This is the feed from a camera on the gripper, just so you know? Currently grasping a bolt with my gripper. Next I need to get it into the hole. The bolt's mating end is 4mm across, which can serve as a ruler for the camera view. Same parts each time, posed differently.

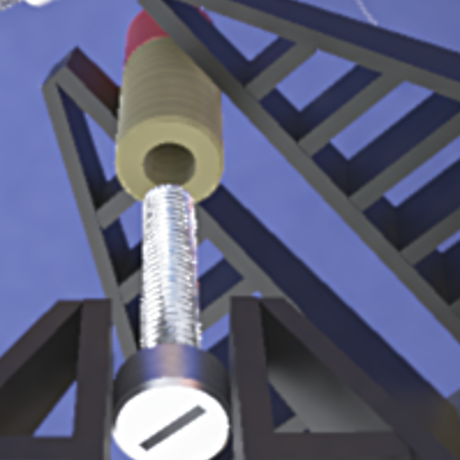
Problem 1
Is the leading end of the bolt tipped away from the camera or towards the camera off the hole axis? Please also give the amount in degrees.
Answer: towards, 1°

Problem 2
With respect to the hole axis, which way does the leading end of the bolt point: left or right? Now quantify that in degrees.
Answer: left, 1°

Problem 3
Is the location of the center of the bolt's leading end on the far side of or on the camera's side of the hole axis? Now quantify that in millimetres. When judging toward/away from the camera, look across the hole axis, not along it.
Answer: camera's side, 3.1 mm

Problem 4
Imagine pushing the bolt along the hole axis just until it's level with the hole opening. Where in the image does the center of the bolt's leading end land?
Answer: (170, 134)

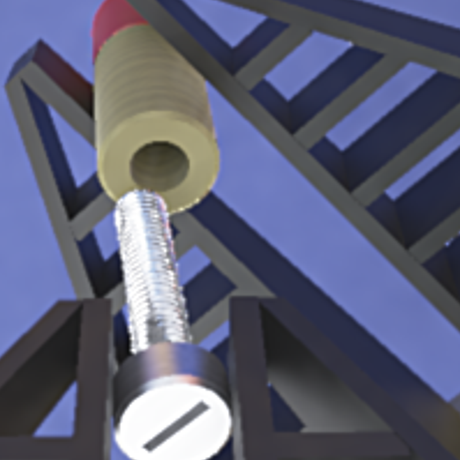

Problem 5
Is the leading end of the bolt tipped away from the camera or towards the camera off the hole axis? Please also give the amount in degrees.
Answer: 0°

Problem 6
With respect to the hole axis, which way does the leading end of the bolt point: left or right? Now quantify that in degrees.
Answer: left, 2°

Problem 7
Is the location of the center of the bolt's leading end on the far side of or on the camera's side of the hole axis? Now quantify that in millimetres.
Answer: far side, 3.6 mm

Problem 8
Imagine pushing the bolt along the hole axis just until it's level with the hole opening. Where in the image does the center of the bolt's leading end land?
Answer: (140, 207)
